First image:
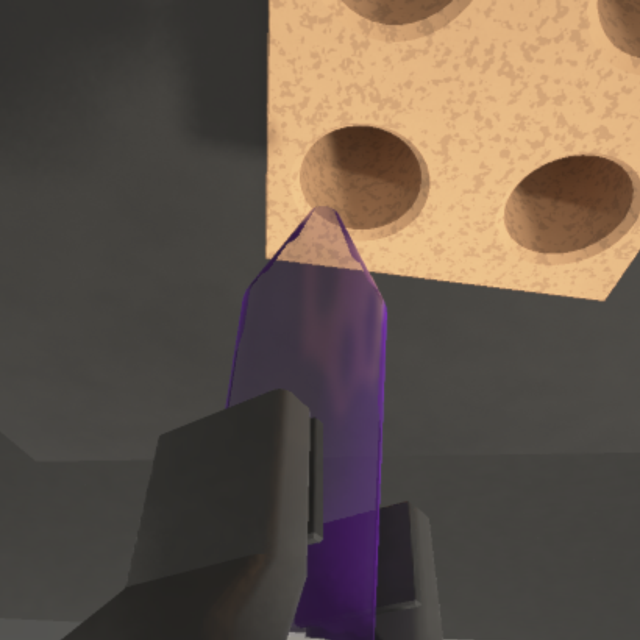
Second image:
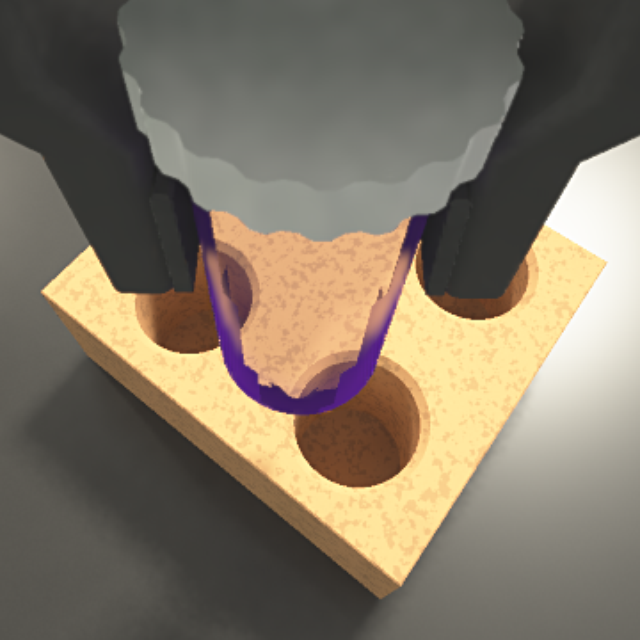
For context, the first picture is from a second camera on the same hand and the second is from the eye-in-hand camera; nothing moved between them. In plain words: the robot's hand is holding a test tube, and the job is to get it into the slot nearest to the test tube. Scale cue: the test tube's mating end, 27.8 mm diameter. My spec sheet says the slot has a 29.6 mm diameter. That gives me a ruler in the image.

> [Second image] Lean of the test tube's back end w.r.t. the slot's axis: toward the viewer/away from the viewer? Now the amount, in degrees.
0 deg

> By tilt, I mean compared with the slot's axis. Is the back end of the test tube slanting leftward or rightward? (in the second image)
It slants rightward.

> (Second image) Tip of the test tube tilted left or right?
Left

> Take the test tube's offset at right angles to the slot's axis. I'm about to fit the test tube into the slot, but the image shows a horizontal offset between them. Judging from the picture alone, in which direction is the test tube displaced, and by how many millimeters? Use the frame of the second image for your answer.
Left, 13.6 mm.

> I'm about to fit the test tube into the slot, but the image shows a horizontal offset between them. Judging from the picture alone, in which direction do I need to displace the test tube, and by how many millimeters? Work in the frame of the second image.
Right, 13.6 mm.
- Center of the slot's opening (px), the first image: (359, 187)
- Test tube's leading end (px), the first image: (323, 219)
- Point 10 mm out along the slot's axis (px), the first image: (356, 216)
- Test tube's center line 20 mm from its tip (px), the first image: (316, 294)
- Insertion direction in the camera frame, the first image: [0.10, -0.89, 0.45]
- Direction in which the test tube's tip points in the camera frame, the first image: [0.08, -0.90, 0.43]
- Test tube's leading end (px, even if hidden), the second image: (297, 381)
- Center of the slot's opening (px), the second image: (357, 419)
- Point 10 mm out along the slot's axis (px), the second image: (360, 406)
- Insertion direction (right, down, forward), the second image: [-0.02, 0.50, 0.87]
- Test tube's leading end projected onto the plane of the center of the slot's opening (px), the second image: (298, 415)
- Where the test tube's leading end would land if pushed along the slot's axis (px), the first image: (333, 141)

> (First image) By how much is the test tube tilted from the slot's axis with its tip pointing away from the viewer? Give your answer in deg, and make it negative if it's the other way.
-1
